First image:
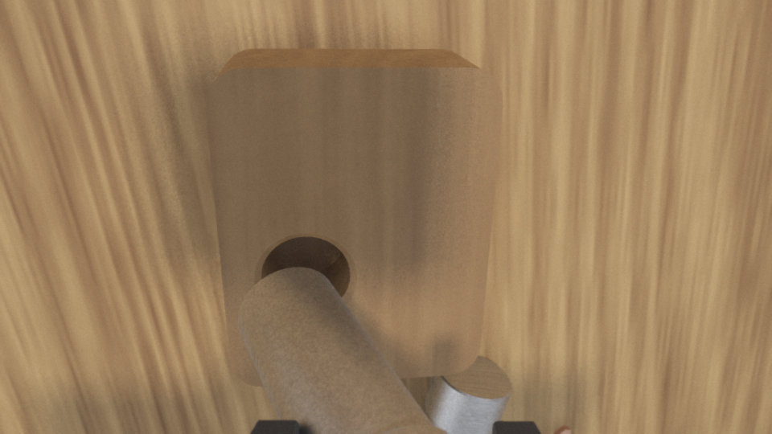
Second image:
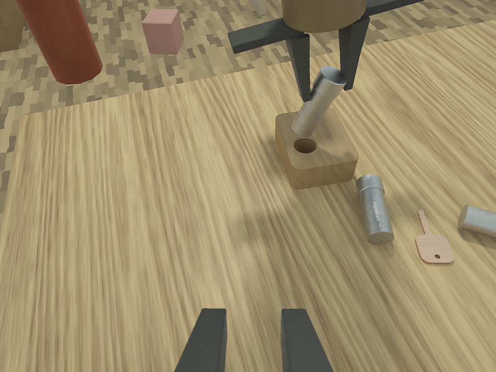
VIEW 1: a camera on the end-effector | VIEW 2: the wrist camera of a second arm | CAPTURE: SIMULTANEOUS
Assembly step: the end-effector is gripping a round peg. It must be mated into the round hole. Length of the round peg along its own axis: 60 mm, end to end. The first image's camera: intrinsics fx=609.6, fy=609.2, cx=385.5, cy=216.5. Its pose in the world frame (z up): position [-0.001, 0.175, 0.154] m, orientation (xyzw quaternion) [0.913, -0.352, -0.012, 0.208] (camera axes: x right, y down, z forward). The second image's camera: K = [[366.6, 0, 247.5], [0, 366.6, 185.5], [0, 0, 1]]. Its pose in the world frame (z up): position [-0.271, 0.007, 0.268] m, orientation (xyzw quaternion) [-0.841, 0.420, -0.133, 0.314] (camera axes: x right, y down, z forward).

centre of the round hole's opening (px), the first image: (306, 279)
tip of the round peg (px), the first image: (288, 310)
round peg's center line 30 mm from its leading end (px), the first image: (346, 412)
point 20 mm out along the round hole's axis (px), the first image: (306, 327)
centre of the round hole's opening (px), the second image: (305, 144)
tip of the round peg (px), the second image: (302, 128)
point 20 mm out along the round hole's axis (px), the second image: (307, 128)
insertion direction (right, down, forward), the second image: [0.04, 0.64, 0.77]
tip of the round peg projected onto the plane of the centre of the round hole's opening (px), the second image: (300, 143)
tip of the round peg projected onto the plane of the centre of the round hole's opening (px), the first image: (289, 270)

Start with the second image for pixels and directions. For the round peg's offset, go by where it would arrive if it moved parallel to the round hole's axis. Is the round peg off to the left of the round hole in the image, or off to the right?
It's off to the left.

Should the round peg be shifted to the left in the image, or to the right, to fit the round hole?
It should be shifted to the right.

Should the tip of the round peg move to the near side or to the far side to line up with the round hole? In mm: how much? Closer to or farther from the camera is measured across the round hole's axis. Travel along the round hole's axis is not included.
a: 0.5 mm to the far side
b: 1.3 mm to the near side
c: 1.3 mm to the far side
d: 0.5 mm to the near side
b

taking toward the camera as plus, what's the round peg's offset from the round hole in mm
-1.3 mm

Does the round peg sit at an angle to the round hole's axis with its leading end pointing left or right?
left

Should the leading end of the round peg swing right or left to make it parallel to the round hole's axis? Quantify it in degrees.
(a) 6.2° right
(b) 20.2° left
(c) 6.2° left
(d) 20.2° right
d
